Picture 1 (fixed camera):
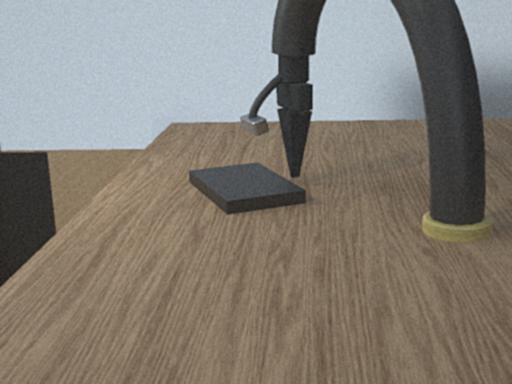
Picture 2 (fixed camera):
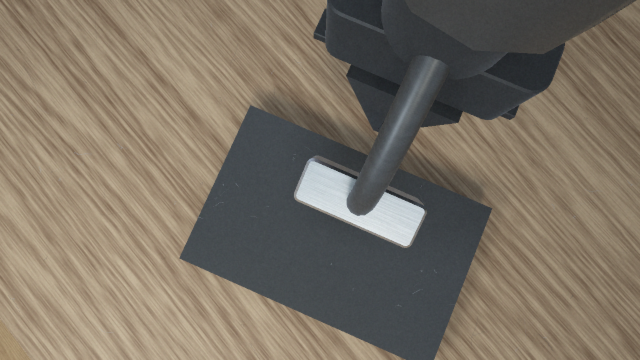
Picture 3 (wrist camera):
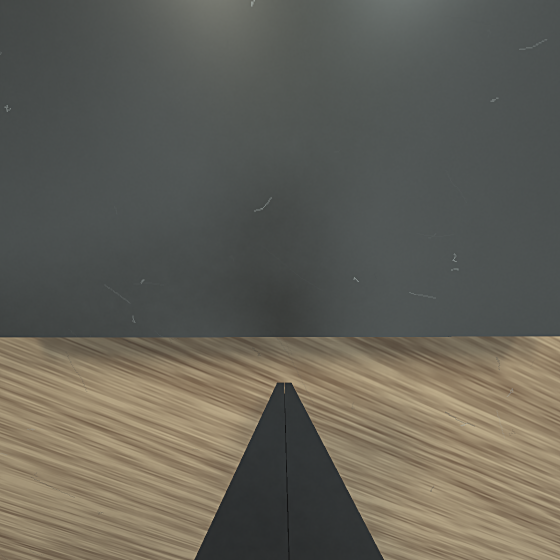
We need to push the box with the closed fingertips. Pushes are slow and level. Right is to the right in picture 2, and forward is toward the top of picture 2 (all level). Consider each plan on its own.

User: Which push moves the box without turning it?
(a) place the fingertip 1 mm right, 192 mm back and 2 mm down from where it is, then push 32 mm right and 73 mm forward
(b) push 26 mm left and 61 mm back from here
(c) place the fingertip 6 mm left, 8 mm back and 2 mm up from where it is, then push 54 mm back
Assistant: (b)

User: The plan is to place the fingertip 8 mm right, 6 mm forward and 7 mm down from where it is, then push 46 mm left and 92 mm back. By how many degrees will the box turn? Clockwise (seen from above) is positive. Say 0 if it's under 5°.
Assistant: 0

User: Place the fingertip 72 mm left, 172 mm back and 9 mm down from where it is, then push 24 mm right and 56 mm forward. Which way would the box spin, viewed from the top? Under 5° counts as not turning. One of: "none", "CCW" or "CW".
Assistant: none
